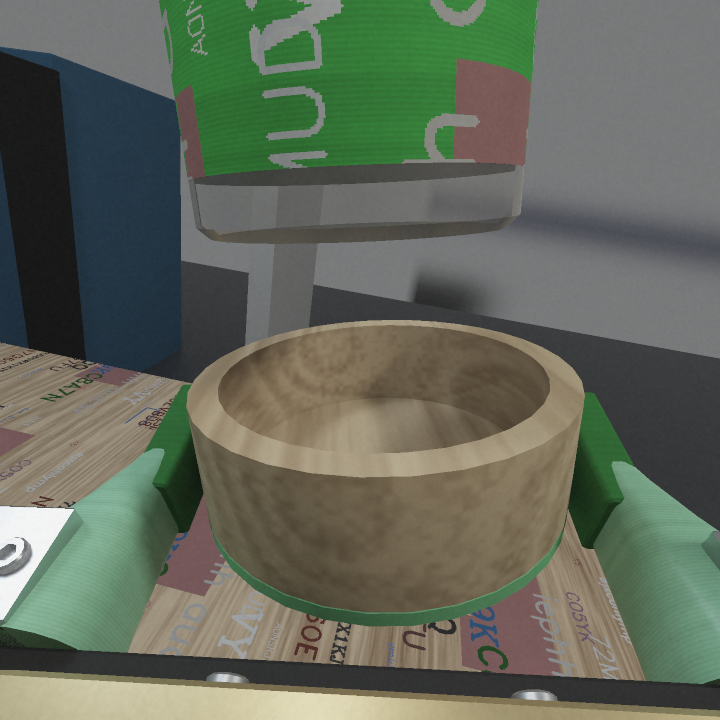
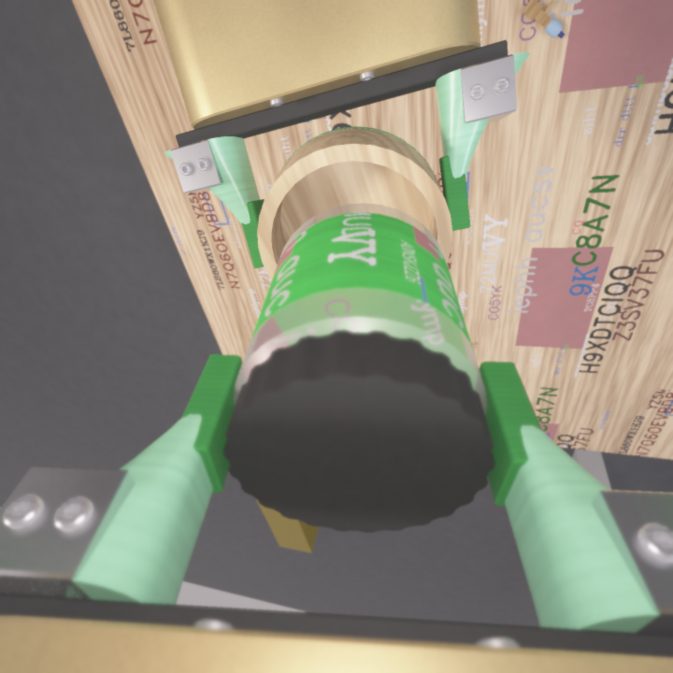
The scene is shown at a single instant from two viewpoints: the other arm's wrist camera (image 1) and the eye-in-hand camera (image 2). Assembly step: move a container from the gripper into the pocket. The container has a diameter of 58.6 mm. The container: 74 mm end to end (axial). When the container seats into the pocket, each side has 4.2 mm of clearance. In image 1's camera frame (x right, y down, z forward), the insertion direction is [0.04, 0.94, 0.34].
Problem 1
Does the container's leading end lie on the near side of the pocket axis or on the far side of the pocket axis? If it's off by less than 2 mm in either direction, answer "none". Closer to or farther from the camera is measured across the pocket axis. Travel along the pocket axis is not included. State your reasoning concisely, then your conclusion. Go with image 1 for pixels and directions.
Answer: Image 1: leading end at [358, 229], pocket at [380, 367]
Image 2: leading end at [361, 283], pocket at [353, 247]
Let g be the gap along the axis, d the offset away from image 1's camera, and s the offset to the right in image 1
s ≈ -3.6 mm
In image 1 it looks 26.6 mm out along the axis: 0.93 g + 0.36 d + 0.01 s = 26.6
In image 2 it looks 12.0 mm out along the axis: 0.45 g + 0.85 d + 0.29 s = 12.0
Solving: g = 28.6 mm, d = 0.2 mm
Answer: none

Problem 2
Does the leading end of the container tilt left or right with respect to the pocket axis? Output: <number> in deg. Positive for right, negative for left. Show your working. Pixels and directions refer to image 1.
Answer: Leading end at [358, 229]
30 mm back along its center line: [350, 44]
If it were straight, that would be at [350, 44]
The difference has a component of 0.5 px right
At about 5.93 px/mm, that's 0.5 / 5.93 = 0.1 mm
Its rear end leans asin(0.1 / 30) = 0° that way
Answer: 0
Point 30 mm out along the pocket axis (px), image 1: [376, 220]
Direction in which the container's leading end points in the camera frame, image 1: [0.04, 0.94, 0.34]
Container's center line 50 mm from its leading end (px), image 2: [358, 386]
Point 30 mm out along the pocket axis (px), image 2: [351, 286]
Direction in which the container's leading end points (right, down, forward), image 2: [0.06, -0.63, 0.77]
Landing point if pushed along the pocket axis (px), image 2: [362, 246]
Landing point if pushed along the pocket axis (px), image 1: [363, 367]
